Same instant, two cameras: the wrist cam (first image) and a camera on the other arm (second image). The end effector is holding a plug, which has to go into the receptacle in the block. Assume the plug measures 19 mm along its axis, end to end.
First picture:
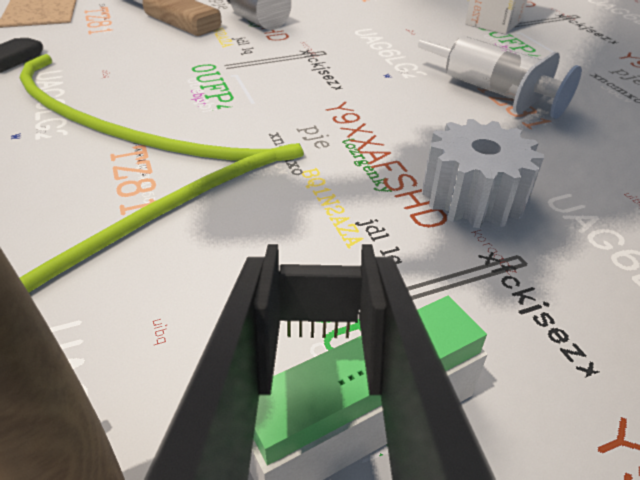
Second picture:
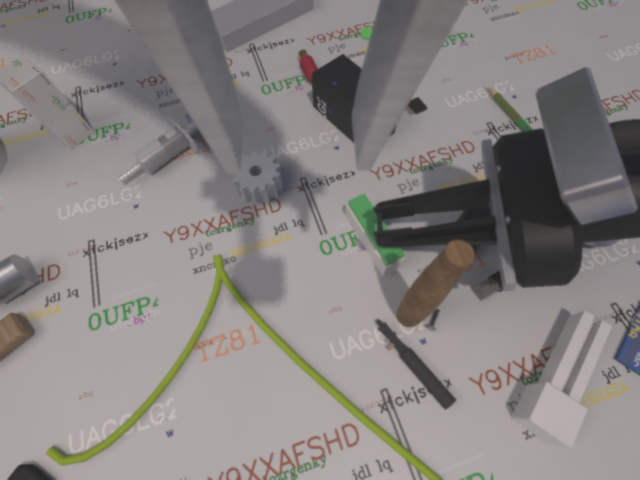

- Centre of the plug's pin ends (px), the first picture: (318, 336)
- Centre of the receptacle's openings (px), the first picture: (365, 370)
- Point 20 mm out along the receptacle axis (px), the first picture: (372, 314)
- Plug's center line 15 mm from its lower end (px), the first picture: (320, 285)
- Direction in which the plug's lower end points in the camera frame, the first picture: [-0.03, 0.80, 0.60]
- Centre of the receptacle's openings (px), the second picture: (378, 227)
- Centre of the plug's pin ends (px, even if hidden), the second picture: (379, 234)
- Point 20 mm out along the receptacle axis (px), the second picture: (382, 215)
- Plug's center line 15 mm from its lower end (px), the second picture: (379, 224)
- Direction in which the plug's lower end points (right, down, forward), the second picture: [0.11, 0.43, 0.89]
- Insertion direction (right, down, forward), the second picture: [0.02, 0.42, 0.91]
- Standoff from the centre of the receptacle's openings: 10.6 mm
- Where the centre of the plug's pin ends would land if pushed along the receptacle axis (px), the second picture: (377, 240)
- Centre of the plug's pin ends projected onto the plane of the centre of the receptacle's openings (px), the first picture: (317, 365)
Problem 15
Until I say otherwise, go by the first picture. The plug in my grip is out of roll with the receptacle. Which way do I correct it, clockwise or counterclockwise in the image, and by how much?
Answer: Counterclockwise, by 29.7°.
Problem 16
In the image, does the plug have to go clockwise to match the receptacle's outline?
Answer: No.
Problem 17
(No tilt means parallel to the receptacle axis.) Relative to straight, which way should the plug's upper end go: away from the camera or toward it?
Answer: Its upper end should go toward the camera.
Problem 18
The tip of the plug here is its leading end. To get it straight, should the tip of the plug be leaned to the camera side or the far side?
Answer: Lean it 4.9° to the far side.
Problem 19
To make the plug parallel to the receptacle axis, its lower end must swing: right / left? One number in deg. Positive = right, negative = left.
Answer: 0.5
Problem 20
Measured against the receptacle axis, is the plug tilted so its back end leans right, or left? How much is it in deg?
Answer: Right, 0.5 degrees
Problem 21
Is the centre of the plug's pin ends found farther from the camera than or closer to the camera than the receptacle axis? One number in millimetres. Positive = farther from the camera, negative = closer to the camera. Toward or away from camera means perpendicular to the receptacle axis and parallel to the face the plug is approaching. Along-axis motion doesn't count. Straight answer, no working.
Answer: 0.4
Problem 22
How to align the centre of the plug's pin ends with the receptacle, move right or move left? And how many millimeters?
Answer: Right, 11.1 mm
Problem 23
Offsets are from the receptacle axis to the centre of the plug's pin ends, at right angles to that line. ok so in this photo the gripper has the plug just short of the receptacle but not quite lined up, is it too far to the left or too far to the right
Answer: too far to the left
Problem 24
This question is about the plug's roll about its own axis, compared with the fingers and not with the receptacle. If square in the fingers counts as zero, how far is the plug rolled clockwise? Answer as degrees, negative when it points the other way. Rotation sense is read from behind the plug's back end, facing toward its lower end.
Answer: -0.1
